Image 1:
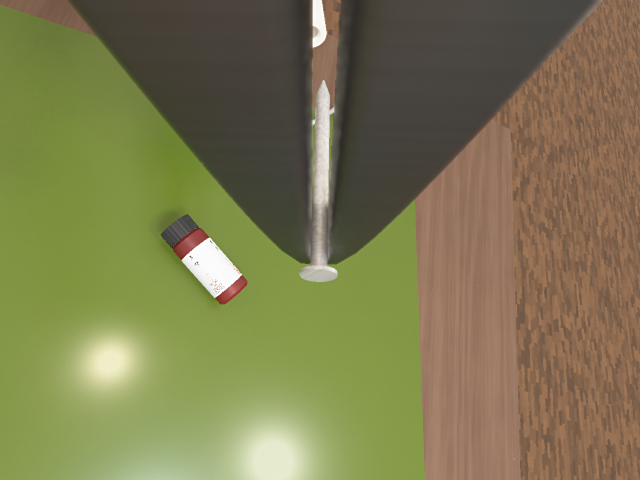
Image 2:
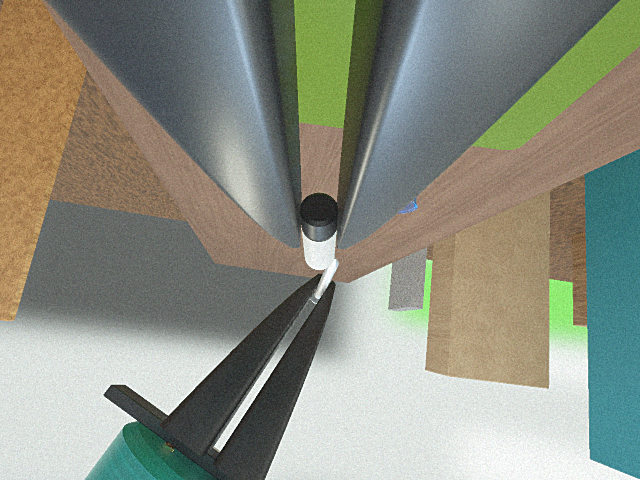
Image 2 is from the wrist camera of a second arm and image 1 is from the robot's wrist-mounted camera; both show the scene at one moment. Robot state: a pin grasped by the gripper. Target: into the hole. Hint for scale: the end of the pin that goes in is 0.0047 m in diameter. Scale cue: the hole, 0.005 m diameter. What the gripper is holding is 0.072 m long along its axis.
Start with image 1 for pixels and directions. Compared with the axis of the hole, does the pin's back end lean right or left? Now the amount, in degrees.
6.8° left

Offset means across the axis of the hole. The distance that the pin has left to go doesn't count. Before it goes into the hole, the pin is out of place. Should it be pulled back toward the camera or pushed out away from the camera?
Pulled back

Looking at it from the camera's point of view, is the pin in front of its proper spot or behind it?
behind

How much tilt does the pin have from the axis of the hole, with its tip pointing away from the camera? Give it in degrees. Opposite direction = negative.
1.0
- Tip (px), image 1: [323, 80]
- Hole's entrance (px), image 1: [311, 34]
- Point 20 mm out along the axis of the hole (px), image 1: [316, 77]
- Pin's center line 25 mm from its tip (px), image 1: [321, 138]
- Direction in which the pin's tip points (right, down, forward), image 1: [0.02, -0.91, 0.42]
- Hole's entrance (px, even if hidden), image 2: [319, 255]
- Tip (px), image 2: [335, 258]
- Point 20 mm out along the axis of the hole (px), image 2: [319, 273]
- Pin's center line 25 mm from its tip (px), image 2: [328, 274]
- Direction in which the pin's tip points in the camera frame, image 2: [0.10, -0.33, -0.94]
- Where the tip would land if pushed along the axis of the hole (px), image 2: [336, 244]
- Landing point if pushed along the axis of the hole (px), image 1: [319, 50]
